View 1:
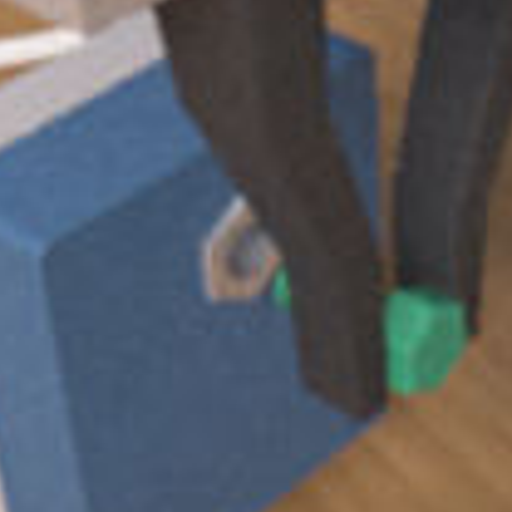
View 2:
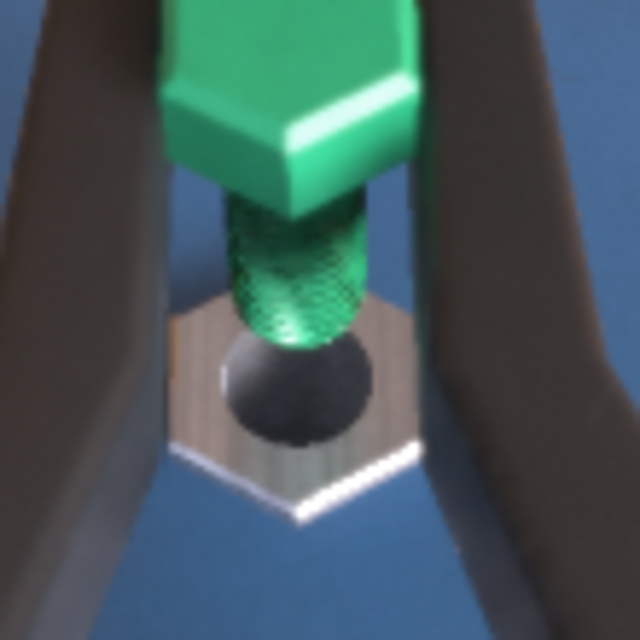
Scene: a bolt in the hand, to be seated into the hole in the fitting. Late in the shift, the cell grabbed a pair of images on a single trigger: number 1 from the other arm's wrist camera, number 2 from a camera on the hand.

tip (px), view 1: (292,280)
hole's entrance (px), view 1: (250,250)
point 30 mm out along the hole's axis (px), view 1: (409,339)
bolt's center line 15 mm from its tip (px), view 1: (373,319)
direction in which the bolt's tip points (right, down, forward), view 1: [-0.75, -0.39, 0.53]
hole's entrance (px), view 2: (297,378)
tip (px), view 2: (298,289)
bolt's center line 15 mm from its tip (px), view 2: (293,149)
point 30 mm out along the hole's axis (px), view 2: (298,77)
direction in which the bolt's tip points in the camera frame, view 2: [0.02, 0.62, 0.78]
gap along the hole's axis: 8.3 mm
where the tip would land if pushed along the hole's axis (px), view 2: (297,362)
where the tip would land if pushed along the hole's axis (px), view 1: (250,257)
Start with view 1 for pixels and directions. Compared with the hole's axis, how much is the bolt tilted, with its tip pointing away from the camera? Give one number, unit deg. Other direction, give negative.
1.2
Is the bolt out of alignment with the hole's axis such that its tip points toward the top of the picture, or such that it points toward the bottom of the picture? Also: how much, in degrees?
2.7 degrees down
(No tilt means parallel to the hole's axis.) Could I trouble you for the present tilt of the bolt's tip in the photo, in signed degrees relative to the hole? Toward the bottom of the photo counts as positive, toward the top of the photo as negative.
+2.7°
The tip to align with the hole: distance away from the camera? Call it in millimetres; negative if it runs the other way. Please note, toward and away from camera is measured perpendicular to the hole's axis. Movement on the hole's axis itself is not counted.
-0.8
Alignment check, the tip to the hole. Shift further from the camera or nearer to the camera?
nearer
